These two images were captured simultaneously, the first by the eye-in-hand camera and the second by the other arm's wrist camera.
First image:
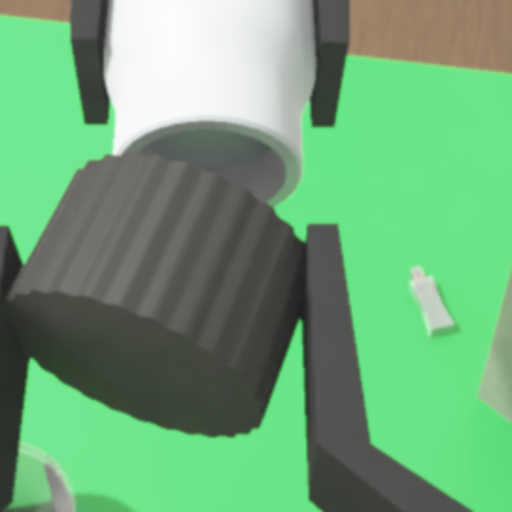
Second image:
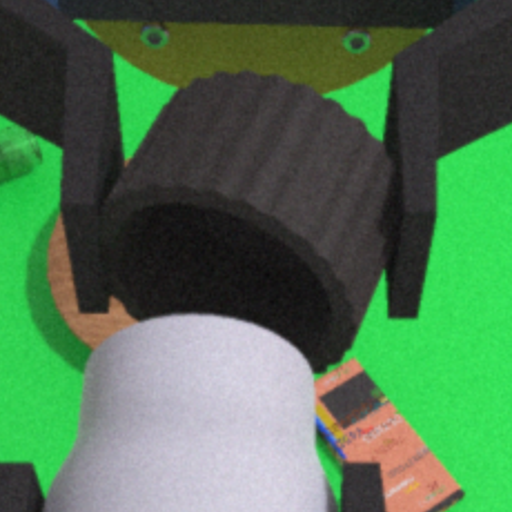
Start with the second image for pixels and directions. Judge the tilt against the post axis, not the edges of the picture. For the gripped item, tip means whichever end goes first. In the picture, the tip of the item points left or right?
left

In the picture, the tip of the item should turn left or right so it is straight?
right

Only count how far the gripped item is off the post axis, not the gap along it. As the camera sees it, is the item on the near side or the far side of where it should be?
the near side

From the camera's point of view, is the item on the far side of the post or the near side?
The near side

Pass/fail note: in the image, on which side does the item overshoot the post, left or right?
Right

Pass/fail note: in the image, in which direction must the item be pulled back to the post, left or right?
Left

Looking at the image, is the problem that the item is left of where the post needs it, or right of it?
It's right of it.
